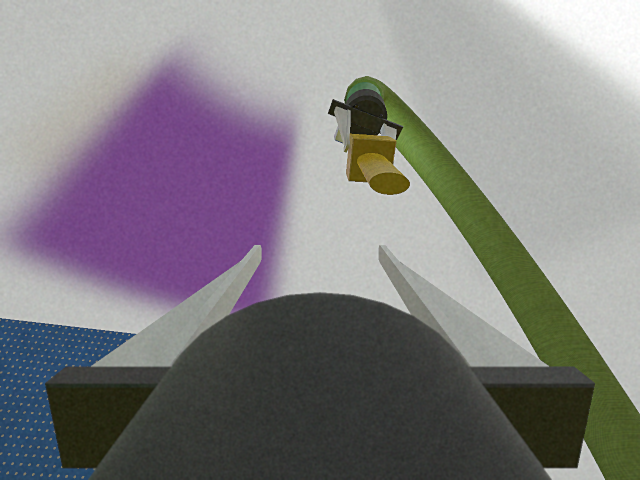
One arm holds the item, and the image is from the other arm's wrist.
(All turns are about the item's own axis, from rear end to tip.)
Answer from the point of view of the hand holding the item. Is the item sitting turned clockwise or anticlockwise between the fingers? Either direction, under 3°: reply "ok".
clockwise
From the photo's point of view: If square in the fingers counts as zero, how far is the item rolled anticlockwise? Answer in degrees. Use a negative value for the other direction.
16
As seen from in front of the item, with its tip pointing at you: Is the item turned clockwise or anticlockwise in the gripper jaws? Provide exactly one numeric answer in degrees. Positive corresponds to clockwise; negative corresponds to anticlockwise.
-16
